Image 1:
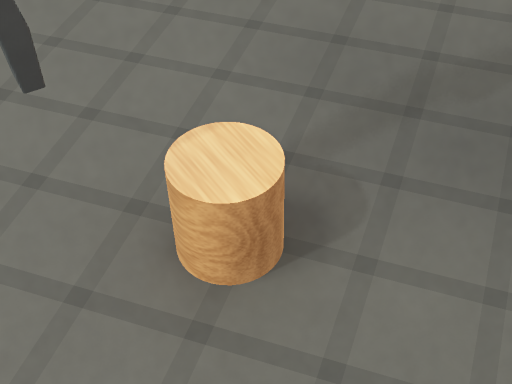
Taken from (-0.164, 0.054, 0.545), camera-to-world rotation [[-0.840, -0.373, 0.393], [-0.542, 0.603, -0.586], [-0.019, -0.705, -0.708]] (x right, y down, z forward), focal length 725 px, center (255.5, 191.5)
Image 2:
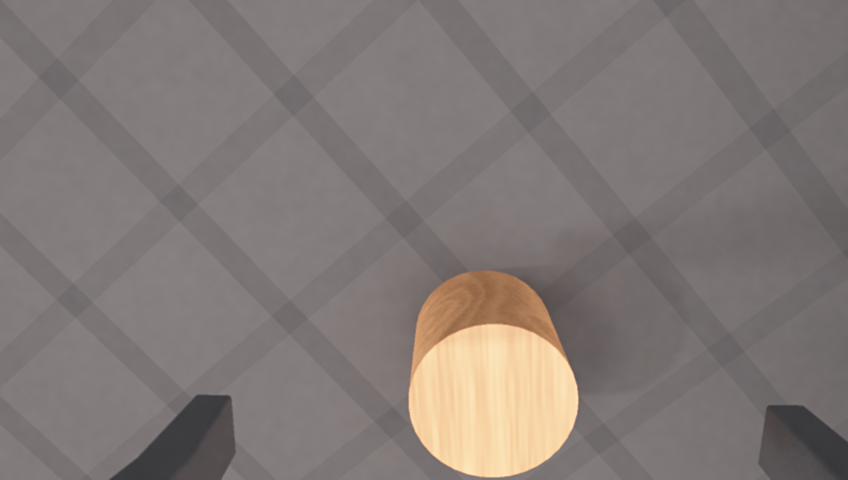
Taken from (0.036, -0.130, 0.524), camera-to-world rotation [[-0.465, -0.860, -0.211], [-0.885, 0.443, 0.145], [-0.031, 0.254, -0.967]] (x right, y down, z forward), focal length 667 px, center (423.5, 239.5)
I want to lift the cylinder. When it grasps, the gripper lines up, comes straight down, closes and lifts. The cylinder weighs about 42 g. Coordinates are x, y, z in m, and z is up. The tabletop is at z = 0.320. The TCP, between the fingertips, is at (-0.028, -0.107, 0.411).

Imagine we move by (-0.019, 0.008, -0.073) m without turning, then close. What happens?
It's held firmly, and lifts cleanly.
